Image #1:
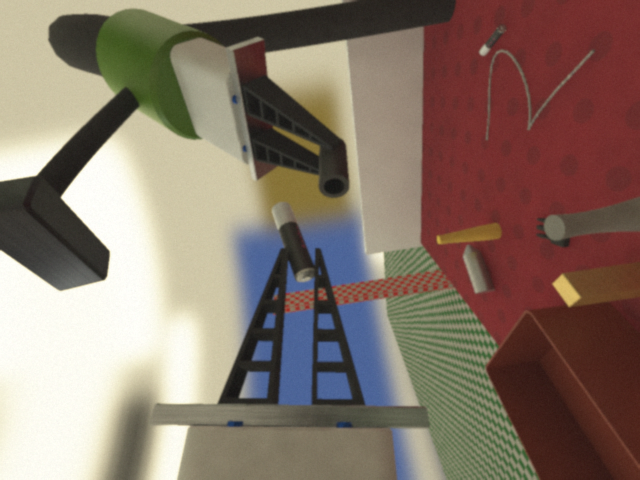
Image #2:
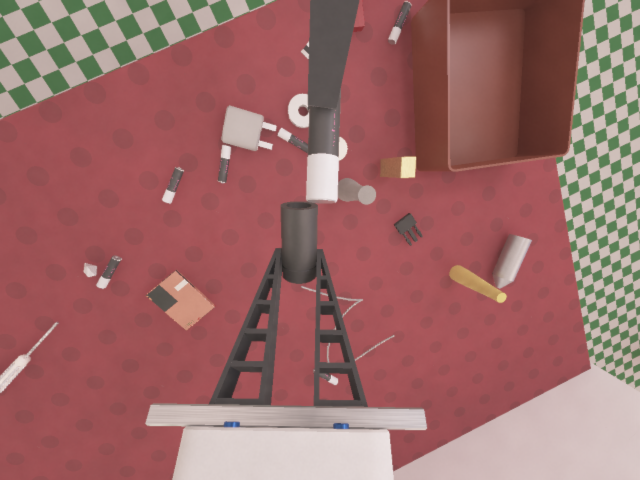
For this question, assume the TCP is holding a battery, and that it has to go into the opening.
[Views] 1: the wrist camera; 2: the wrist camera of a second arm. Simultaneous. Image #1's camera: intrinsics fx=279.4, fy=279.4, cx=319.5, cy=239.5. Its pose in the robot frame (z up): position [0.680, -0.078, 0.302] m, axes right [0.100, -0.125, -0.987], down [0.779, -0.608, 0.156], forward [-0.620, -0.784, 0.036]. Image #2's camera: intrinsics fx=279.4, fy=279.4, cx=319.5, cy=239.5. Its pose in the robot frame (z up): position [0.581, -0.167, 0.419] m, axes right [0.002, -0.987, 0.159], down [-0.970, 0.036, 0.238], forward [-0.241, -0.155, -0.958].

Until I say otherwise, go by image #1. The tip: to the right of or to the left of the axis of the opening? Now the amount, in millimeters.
28 mm left
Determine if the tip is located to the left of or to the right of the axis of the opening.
left
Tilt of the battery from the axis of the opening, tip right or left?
left
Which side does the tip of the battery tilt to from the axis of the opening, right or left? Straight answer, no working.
left
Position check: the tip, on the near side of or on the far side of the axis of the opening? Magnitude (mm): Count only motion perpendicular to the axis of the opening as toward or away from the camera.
11 mm to the far side
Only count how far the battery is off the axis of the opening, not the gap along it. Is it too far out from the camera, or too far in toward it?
Too far out from the camera, 11 mm.
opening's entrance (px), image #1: (334, 186)
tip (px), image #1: (281, 208)
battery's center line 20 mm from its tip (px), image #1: (291, 236)
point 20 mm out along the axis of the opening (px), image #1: (335, 214)
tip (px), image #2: (321, 201)
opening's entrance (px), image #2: (299, 205)
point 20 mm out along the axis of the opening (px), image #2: (298, 158)
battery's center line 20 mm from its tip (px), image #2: (323, 142)
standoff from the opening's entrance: 8 mm
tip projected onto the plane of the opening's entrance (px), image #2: (321, 224)
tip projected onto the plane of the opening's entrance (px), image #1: (282, 198)
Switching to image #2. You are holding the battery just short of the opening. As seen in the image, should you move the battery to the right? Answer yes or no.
No
